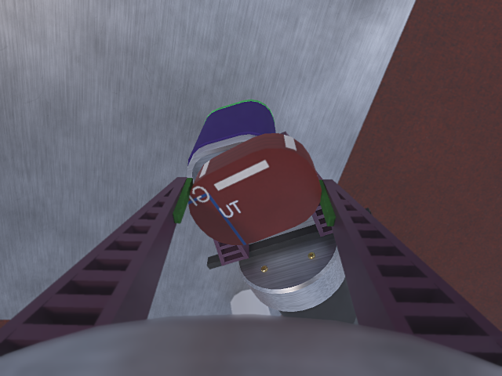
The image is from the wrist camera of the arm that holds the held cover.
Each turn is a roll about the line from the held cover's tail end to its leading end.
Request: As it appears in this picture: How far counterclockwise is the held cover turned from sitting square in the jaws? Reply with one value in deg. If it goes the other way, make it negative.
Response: 29
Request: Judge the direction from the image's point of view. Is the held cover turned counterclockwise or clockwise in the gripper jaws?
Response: Counterclockwise
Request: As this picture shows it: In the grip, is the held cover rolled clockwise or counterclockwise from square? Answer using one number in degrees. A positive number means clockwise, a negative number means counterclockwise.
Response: -29
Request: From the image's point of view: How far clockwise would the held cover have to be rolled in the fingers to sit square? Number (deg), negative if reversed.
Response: 29
